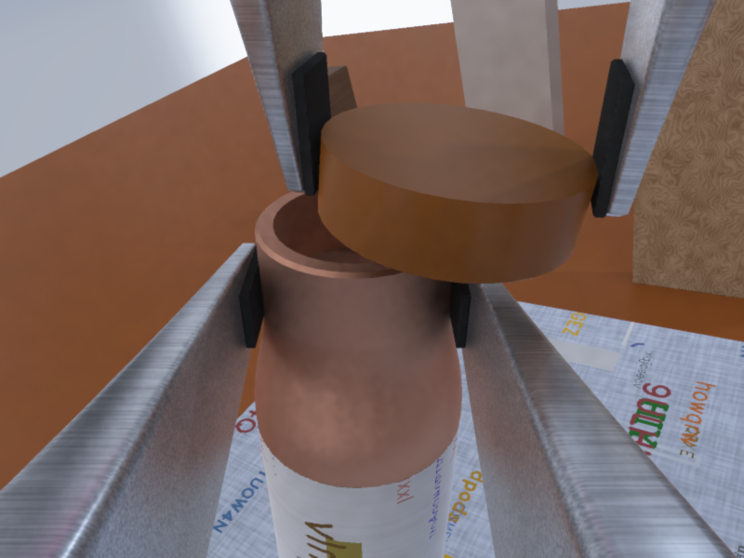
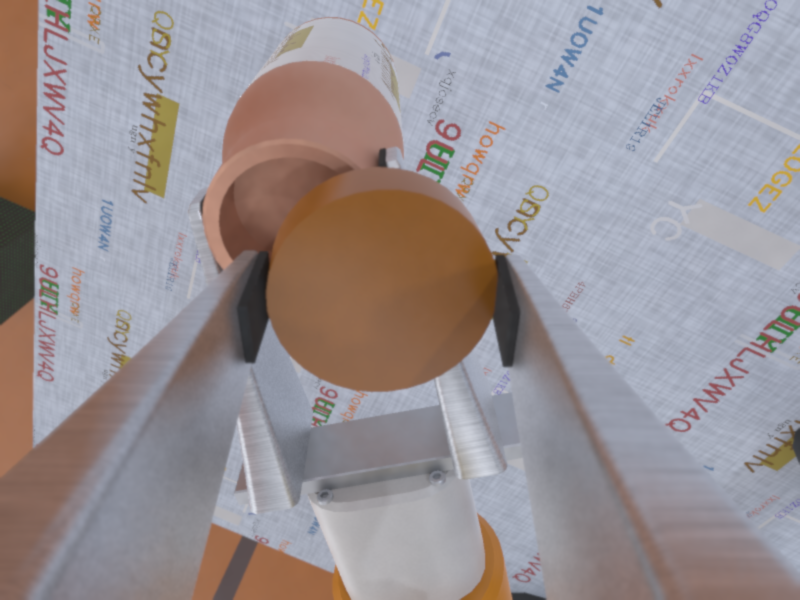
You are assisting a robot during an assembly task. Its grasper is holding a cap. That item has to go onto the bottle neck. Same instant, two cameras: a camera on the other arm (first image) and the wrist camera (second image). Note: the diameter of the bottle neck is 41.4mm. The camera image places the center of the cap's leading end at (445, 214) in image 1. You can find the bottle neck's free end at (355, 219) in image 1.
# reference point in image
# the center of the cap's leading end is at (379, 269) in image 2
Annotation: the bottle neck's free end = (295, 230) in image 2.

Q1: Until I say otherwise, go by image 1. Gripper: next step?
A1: Tilt the cap's tail end 5.3° left, pivoting on its leading end. Shift the cap 0.0174 m left and 0.0096 m away from the camera. Then push it straight on.
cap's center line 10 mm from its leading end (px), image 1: (454, 163)
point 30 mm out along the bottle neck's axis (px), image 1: (353, 69)
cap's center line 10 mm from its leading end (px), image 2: (382, 291)
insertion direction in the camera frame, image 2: [-0.02, -0.53, 0.85]
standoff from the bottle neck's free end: 0.0067 m
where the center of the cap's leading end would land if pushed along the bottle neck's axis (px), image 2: (379, 255)
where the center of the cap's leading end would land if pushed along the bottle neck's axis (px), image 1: (443, 245)
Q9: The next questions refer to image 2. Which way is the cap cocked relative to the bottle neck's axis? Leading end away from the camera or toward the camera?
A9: away
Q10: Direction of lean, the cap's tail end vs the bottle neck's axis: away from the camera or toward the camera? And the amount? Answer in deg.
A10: toward, 3.2°
